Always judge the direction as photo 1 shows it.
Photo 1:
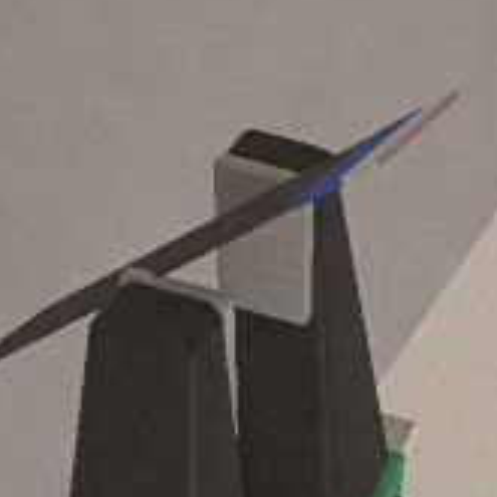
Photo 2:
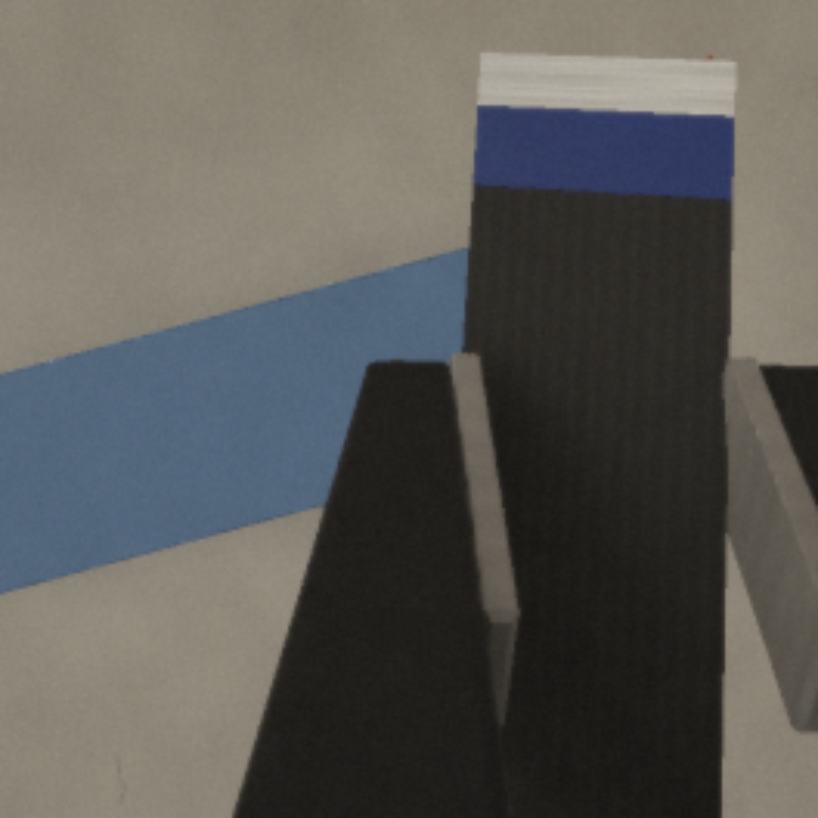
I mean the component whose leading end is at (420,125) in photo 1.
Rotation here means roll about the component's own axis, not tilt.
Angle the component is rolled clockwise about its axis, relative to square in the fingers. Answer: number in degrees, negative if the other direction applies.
12
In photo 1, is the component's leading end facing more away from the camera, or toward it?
toward
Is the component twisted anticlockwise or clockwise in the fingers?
clockwise
